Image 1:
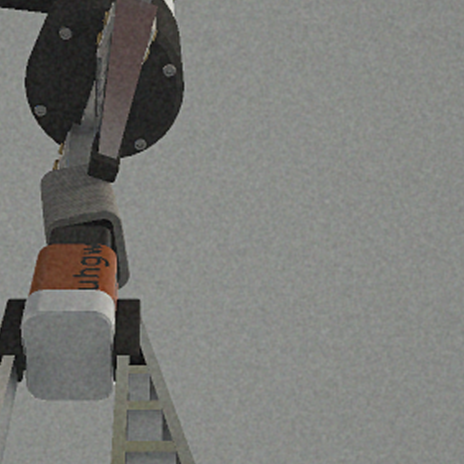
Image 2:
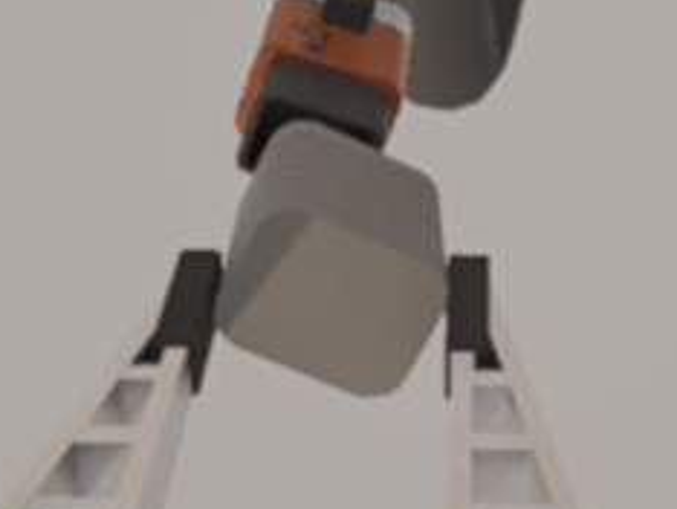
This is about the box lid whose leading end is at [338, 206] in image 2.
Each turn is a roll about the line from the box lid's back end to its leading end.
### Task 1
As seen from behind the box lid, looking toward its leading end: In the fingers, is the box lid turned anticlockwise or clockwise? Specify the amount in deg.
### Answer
clockwise, 27°
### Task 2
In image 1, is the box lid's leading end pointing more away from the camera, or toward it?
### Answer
toward
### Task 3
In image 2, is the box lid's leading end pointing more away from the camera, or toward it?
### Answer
away
